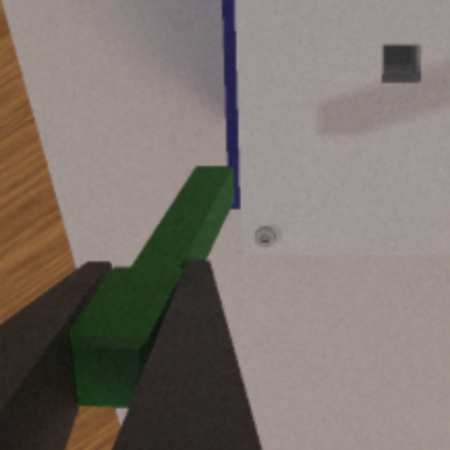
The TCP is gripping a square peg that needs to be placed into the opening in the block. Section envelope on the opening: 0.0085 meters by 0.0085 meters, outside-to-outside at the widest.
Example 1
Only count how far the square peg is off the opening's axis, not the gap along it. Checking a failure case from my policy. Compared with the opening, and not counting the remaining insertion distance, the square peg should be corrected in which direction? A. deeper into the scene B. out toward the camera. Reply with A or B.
B

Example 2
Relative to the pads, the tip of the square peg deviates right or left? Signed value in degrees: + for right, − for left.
7

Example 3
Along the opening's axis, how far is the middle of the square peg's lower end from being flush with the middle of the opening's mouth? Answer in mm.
Unclear when looking along the axis: roughly 6 to 27 mm. A look from the side would settle it.

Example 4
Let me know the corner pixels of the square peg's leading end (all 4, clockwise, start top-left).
(198, 166), (231, 167), (232, 198), (200, 197)

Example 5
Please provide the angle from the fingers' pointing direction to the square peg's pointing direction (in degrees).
8°

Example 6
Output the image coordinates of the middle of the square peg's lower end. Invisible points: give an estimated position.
(215, 182)

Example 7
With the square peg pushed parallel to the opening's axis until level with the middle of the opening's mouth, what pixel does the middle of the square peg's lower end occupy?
(221, 153)

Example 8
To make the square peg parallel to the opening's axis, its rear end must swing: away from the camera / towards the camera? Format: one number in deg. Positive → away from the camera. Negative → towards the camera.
1

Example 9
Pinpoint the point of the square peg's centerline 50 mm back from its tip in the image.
(152, 296)

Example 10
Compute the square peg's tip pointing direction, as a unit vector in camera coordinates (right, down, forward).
[0.10, -0.31, 0.95]

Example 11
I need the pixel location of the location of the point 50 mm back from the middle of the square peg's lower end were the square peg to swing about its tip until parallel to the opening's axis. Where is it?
(191, 298)

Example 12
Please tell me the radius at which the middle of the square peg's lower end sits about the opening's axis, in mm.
44.6 mm

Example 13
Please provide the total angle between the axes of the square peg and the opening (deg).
7°
